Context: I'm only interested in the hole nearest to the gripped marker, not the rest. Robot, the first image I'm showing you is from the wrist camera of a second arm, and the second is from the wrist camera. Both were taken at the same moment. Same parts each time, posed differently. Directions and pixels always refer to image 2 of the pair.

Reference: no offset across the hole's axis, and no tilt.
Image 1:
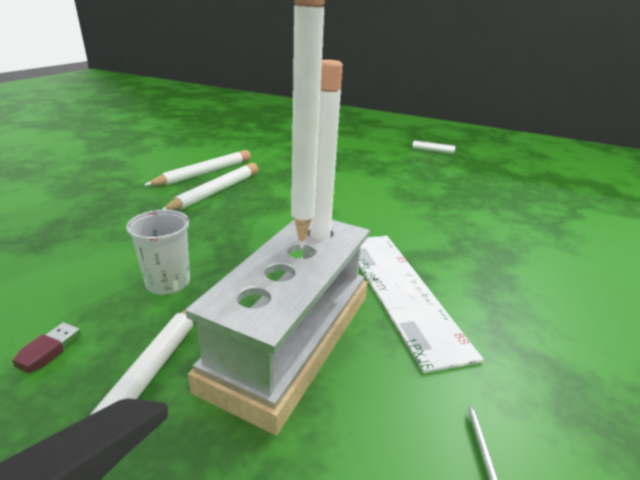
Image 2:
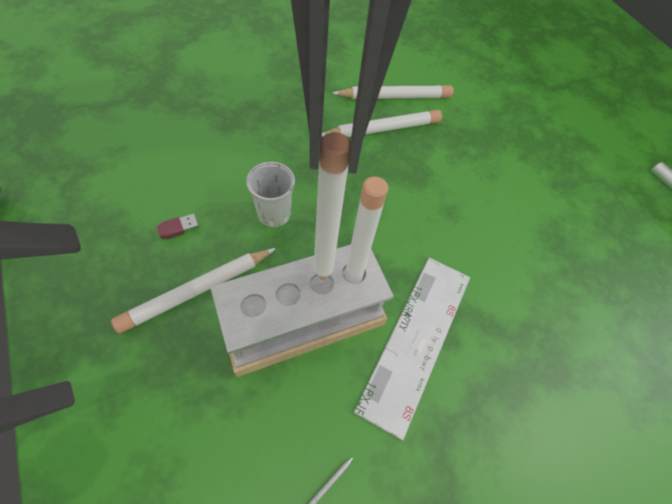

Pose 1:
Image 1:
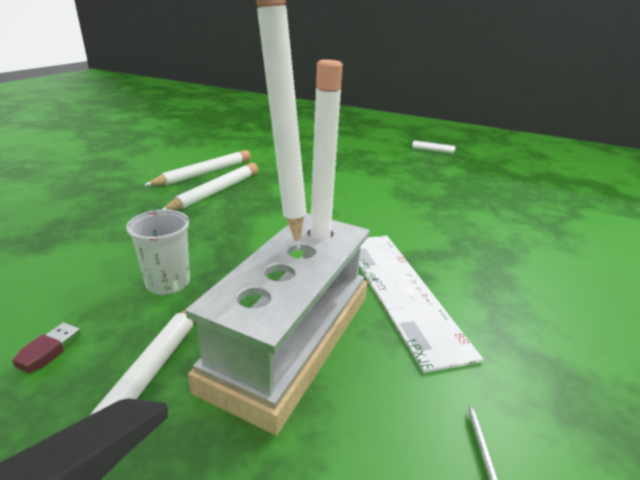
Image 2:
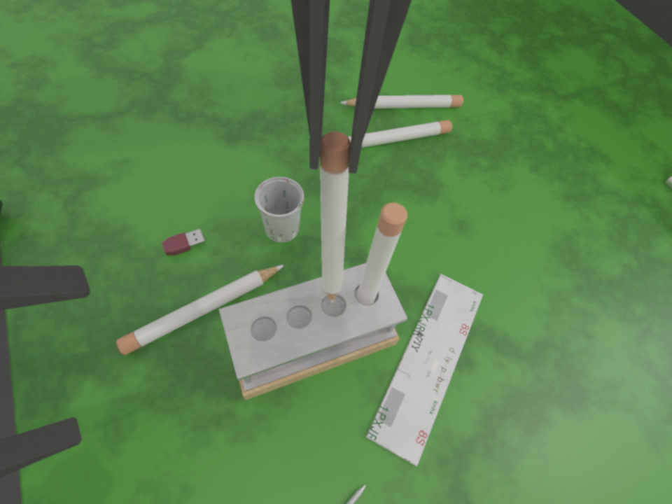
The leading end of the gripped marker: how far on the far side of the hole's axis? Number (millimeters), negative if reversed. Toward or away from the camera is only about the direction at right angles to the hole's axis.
+1.0
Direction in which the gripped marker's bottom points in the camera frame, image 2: [-0.02, 0.59, 0.81]
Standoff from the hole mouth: 1.7 mm
